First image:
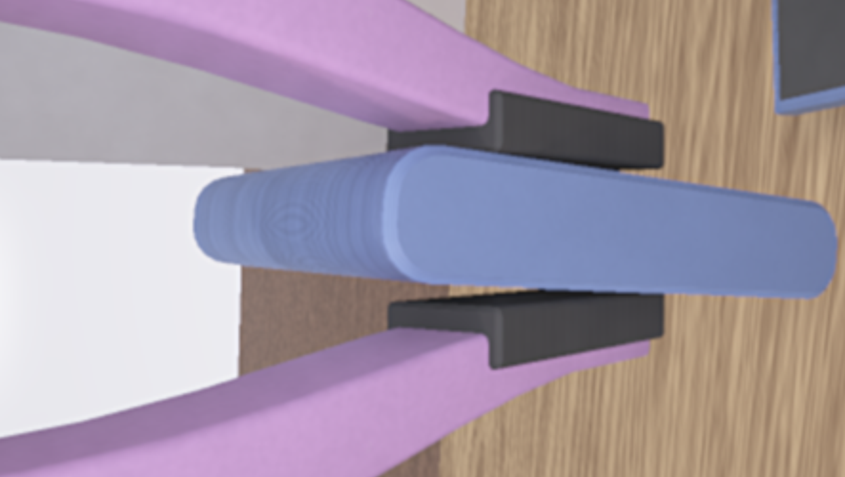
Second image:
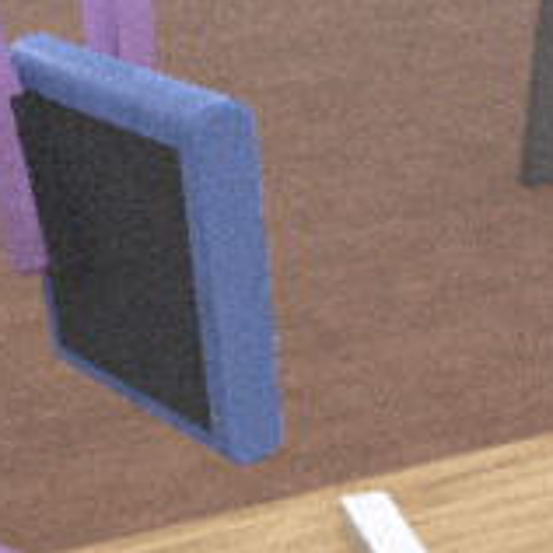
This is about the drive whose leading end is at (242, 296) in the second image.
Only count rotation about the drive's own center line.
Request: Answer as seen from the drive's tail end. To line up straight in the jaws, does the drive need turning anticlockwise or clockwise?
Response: anticlockwise

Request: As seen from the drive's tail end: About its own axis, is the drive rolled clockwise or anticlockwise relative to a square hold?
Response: clockwise
